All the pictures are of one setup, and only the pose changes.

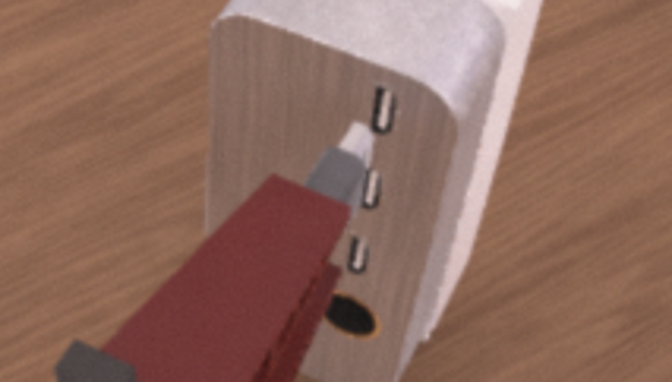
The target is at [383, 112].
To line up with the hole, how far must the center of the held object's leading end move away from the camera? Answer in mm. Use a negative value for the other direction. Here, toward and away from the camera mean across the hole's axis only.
0.0
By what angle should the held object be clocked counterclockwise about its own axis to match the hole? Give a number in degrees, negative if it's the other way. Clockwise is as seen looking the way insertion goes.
0
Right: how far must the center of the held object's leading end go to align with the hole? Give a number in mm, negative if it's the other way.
0.0
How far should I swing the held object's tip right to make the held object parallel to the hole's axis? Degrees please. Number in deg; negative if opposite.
0
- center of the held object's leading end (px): [361, 147]
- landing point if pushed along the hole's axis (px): [383, 112]
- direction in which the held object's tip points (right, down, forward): [0.48, -0.74, 0.48]

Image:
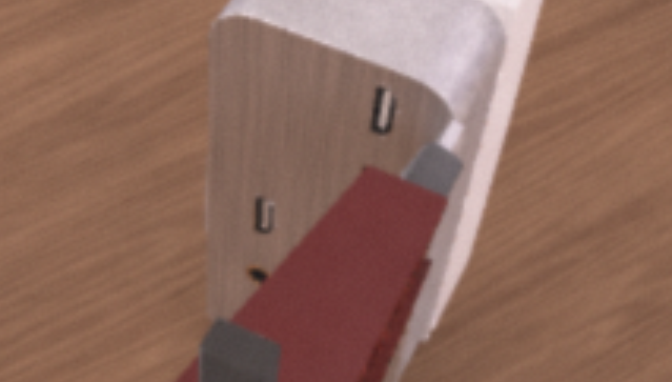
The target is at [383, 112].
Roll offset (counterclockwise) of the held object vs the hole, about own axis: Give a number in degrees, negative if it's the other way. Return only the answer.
-18
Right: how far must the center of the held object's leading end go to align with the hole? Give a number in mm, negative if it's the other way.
-15.1
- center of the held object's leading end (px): [448, 142]
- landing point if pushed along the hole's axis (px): [448, 141]
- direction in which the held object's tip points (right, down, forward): [0.48, -0.73, 0.49]

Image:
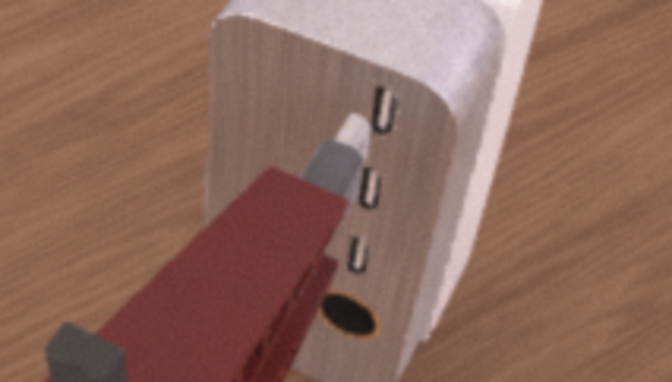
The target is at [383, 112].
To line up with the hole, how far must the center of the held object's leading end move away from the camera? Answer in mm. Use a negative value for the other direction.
-0.5
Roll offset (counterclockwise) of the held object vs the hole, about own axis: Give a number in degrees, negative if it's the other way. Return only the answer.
0
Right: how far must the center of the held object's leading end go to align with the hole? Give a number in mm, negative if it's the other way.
1.5
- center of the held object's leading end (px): [359, 137]
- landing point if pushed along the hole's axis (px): [376, 109]
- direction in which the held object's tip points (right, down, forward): [0.48, -0.76, 0.44]

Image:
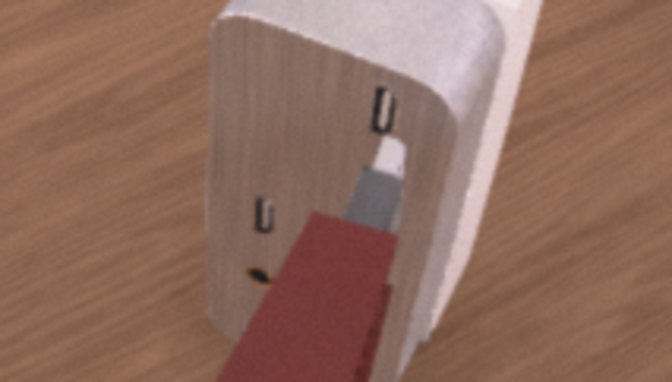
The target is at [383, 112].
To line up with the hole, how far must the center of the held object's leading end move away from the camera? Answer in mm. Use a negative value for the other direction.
2.3
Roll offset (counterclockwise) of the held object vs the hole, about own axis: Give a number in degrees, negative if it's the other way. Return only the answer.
2
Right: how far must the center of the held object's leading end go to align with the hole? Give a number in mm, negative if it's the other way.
-6.9
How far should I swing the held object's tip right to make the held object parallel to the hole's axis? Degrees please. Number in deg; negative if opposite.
9
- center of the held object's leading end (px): [394, 157]
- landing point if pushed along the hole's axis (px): [414, 122]
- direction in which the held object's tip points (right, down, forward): [0.36, -0.85, 0.39]

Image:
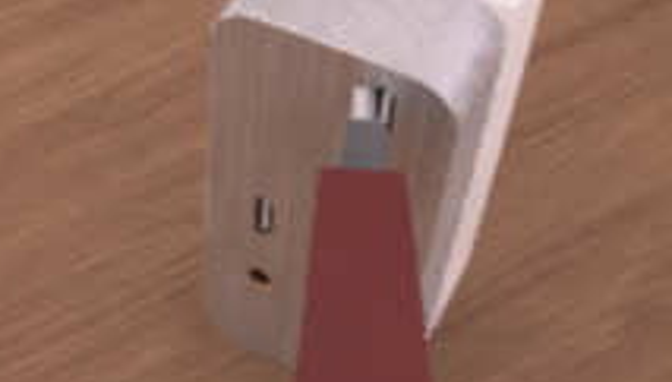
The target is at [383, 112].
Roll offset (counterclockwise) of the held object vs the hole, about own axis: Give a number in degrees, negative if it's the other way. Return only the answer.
0
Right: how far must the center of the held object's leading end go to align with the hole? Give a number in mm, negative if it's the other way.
4.2
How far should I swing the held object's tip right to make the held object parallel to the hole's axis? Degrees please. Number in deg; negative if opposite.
24
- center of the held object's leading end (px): [363, 107]
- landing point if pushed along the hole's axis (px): [365, 103]
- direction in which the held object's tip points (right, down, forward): [0.08, -0.88, 0.47]

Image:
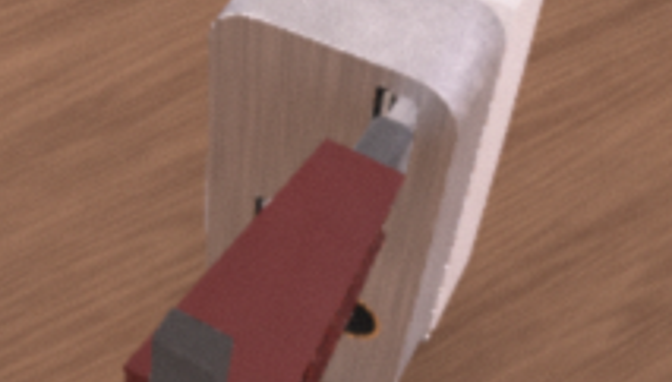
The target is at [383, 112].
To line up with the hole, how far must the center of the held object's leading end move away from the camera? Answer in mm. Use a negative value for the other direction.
1.5
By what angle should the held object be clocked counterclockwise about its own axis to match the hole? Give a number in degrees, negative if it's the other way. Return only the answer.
0
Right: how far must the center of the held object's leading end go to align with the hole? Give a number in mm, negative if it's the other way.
-5.2
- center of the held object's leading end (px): [405, 123]
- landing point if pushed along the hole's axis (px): [406, 121]
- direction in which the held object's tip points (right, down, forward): [0.48, -0.68, 0.55]

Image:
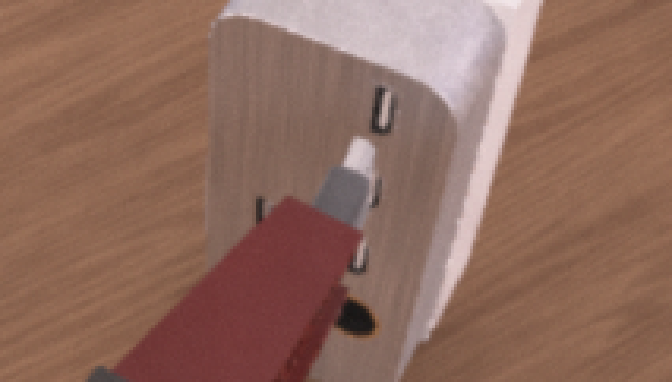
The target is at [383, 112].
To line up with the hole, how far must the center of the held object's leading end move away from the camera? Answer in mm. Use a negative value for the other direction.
-4.2
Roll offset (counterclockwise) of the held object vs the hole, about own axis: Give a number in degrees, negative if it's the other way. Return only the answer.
0
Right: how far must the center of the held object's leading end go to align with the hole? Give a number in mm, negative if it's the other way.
-1.7
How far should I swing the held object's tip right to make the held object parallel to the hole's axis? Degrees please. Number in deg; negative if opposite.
5
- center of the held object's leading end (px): [364, 159]
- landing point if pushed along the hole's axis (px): [383, 127]
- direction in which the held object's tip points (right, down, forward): [0.42, -0.80, 0.43]

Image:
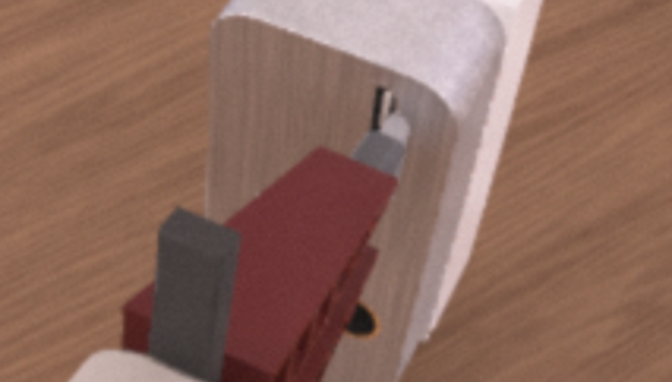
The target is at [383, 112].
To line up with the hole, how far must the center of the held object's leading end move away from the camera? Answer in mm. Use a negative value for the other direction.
-3.2
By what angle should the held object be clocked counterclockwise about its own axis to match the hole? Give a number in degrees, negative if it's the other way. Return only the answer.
0
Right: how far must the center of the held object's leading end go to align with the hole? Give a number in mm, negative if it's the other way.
-5.5
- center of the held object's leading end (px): [396, 141]
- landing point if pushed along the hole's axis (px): [400, 133]
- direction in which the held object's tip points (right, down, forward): [0.47, -0.64, 0.61]
